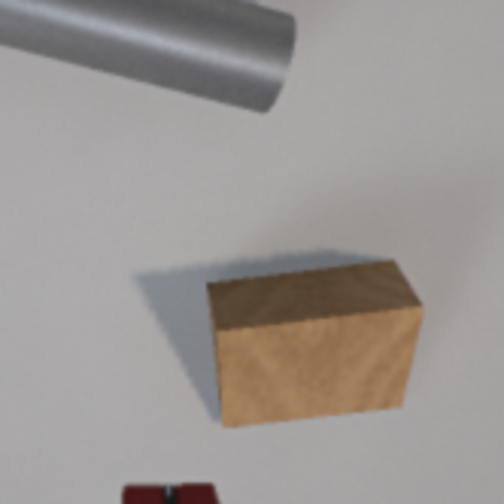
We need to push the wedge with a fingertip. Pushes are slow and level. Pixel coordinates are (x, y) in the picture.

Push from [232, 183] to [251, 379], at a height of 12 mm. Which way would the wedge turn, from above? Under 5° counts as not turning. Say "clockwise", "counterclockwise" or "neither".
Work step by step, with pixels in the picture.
In the picture, it goes mostly down.
The center of mass is at [310, 342]. Projected to the push's height, it's at [313, 350].
The push's line passes left of the center of mass.
Pushing down, left of the center of mass, turns it counterclockwise.
Answer: counterclockwise
